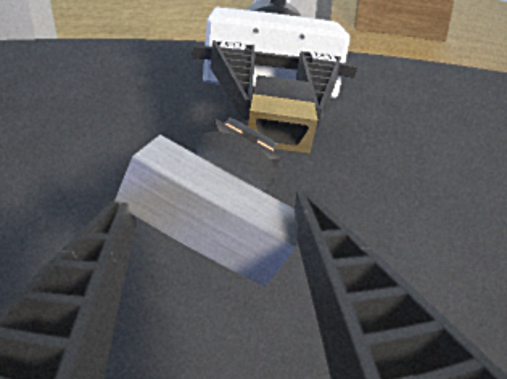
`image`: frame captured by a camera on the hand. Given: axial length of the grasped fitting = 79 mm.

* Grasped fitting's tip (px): (248, 137)
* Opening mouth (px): (281, 132)
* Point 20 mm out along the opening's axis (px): (280, 154)
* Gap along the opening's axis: 9.1 mm
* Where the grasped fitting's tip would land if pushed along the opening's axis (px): (250, 128)
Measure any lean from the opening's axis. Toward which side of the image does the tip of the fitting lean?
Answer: Right
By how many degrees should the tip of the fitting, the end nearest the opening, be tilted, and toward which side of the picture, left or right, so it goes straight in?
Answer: 5° to the left
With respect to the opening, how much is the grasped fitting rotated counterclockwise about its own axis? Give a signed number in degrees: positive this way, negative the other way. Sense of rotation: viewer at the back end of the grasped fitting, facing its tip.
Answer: -19
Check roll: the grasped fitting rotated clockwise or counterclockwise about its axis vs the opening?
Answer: Clockwise
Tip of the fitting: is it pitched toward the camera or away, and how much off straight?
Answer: Away, 11°
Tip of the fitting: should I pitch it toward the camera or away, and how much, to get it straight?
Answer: Toward, 11°
